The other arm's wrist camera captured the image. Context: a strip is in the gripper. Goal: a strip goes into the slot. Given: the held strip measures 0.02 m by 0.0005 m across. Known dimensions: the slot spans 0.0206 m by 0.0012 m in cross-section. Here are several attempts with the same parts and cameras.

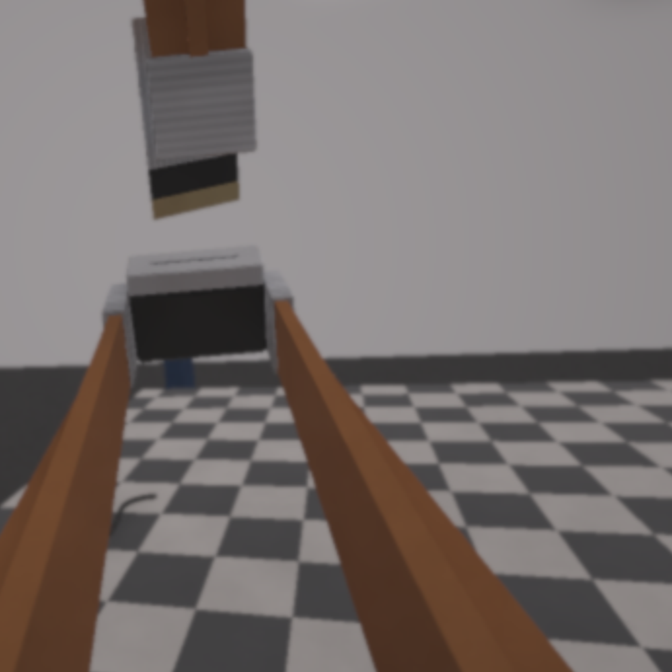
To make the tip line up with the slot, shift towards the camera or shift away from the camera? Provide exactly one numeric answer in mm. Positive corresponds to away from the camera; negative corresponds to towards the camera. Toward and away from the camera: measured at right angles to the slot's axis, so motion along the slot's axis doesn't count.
+12.2

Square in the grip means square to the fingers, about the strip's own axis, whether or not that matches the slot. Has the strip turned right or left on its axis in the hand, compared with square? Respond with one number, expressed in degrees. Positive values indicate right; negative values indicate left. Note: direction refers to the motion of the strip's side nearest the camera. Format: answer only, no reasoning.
+27

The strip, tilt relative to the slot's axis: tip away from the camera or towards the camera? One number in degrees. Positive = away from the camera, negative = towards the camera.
-3

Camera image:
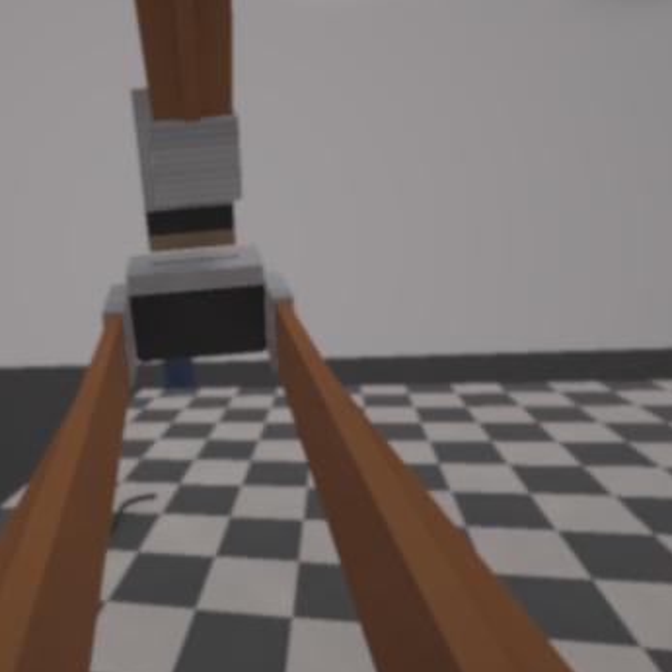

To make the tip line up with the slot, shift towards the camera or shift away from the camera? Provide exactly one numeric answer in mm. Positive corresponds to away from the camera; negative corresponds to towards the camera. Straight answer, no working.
0.0

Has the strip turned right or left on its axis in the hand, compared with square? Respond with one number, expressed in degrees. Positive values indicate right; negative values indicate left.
0

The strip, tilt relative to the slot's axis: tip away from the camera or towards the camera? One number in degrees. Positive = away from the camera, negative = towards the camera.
0

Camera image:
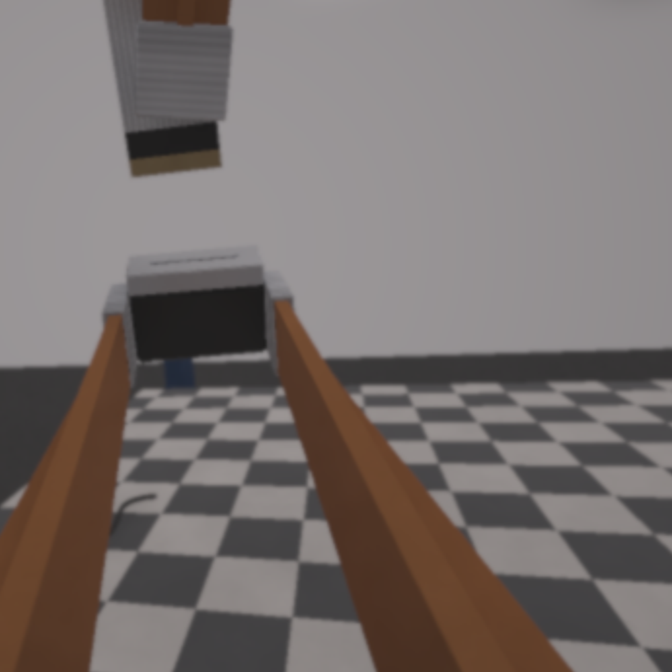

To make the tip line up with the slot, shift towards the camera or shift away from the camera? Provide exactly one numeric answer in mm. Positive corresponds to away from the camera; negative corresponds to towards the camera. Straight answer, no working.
0.0

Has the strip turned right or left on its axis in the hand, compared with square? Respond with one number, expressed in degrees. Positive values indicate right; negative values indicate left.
-1

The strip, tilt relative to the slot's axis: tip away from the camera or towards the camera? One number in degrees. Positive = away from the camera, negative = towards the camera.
0

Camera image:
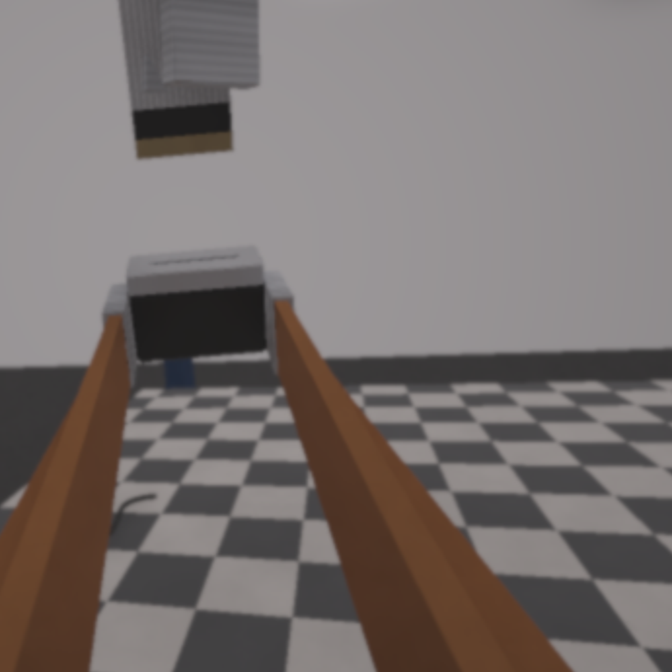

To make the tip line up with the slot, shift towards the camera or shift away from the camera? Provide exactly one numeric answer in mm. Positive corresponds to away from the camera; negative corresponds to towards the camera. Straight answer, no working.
+5.8

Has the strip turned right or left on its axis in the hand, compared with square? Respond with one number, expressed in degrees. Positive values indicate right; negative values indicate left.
-27

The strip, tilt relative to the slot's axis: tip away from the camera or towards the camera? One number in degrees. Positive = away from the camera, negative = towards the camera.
0

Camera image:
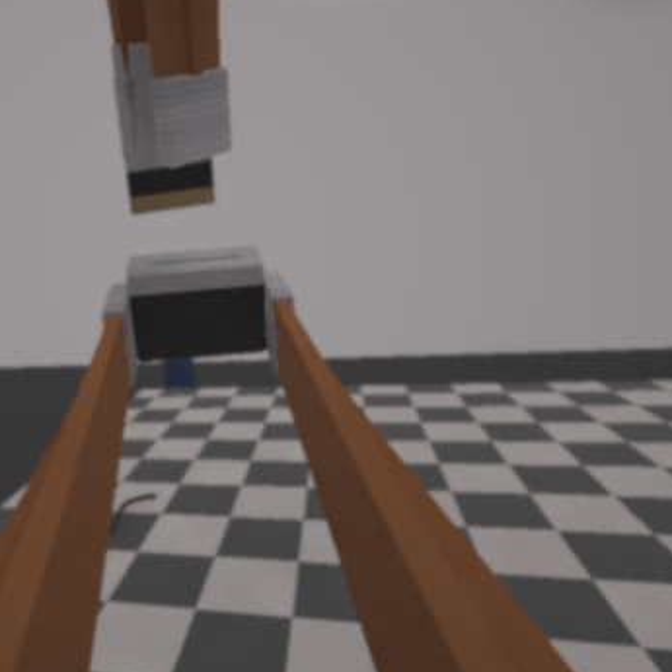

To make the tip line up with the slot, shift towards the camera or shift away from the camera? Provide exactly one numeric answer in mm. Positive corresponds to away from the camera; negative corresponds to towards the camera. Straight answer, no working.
-4.1

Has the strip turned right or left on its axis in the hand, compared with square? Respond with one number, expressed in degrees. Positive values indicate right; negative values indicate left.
-29

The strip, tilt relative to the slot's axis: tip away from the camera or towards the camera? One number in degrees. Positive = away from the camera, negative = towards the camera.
-3

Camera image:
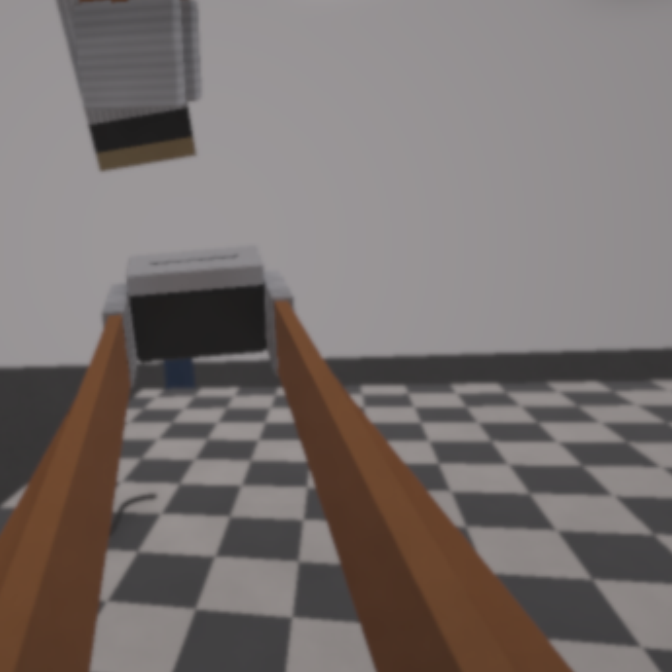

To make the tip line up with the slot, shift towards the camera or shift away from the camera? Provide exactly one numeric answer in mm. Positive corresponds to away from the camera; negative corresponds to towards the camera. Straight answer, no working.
+7.6

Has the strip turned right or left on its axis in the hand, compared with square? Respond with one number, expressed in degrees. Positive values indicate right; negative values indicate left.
+18

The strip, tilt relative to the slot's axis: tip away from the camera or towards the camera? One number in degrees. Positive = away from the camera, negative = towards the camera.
+7
